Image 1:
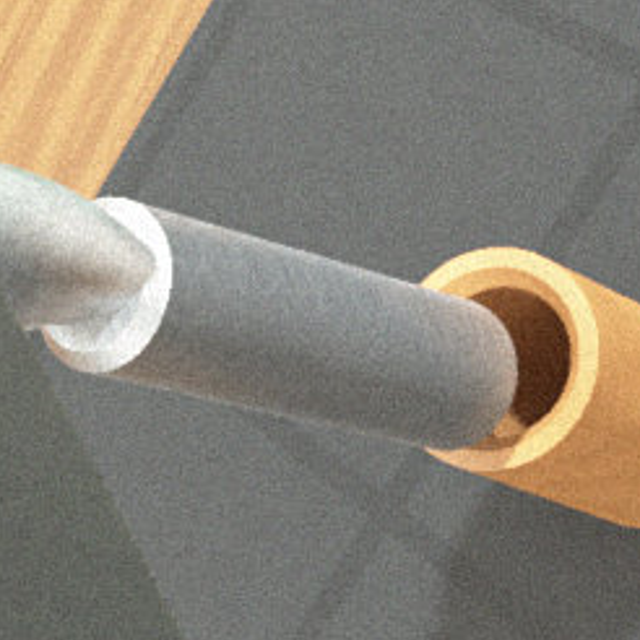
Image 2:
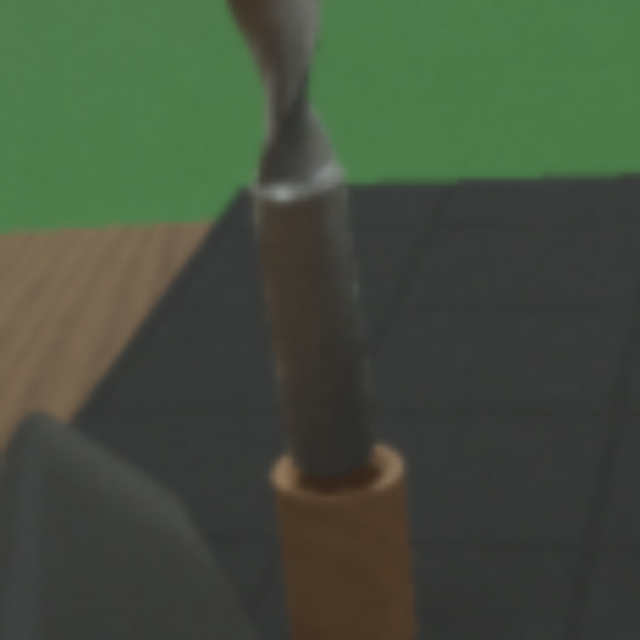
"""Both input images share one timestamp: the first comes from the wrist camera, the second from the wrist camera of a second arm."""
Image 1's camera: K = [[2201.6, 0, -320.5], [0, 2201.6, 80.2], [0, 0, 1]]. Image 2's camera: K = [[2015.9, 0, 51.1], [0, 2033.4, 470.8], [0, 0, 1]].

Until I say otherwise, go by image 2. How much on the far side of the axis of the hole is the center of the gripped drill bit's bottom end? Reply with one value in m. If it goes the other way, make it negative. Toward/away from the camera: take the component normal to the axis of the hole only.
-0.0025
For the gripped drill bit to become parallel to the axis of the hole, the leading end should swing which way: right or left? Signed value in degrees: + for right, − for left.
-2
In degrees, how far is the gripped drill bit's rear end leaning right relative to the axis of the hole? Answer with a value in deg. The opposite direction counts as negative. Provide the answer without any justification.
-2
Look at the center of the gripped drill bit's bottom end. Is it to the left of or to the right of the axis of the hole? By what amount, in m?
Left, 0.0005 m
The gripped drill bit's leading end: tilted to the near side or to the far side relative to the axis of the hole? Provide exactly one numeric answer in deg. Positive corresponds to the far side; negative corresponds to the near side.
4
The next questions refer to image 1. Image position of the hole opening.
[489, 357]
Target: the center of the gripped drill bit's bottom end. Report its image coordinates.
[456, 376]
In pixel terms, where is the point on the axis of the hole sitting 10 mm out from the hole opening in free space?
[425, 330]
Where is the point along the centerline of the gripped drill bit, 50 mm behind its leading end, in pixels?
[40, 268]
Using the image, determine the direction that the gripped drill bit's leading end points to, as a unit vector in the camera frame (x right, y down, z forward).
[0.78, 0.23, 0.58]
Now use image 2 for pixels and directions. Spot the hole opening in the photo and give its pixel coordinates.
[337, 469]
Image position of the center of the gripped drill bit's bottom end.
[333, 459]
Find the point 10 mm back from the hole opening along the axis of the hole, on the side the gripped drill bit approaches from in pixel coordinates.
[331, 407]
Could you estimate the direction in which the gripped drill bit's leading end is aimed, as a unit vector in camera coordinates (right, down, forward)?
[0.18, 0.85, 0.49]
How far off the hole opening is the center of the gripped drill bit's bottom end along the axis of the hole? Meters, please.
0.0029 m
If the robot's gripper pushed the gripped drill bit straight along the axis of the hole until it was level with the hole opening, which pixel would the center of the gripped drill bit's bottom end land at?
[334, 477]
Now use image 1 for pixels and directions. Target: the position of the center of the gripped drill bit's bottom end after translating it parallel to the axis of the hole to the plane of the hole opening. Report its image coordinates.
[474, 383]
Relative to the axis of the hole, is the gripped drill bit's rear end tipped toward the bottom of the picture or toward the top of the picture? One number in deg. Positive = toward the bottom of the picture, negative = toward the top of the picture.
4
